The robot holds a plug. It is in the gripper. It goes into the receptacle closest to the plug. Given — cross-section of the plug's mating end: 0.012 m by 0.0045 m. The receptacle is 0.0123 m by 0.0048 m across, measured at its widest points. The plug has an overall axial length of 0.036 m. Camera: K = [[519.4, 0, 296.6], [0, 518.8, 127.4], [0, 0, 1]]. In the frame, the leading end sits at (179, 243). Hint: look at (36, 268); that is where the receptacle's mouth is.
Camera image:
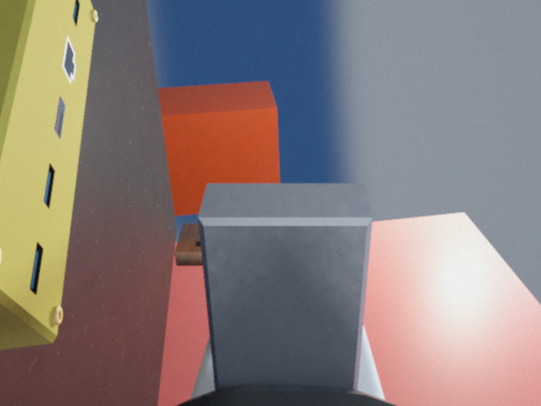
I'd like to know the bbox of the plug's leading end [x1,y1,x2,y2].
[174, 222, 184, 266]

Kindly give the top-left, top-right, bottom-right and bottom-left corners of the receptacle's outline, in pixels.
(37, 241), (43, 248), (36, 295), (29, 289)

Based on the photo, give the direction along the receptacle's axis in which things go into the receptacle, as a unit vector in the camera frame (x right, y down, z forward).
[-0.99, 0.08, -0.13]

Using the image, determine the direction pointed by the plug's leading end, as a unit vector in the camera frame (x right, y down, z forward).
[-1.00, 0.00, -0.01]

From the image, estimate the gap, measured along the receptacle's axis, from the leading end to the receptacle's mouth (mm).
34.6 mm

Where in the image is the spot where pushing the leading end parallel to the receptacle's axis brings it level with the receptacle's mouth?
(40, 258)

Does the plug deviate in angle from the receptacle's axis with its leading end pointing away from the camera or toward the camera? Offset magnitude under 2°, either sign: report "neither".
away

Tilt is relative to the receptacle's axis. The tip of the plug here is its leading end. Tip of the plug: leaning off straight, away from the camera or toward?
Away

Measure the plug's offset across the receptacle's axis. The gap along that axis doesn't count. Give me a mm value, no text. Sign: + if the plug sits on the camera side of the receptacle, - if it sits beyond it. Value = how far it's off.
-2.2

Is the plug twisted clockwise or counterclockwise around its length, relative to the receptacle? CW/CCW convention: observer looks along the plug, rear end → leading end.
clockwise

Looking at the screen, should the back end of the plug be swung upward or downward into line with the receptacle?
upward

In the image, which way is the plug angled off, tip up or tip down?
Tip up

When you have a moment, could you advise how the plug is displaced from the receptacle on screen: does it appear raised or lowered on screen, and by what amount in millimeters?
Raised, 2.2 mm
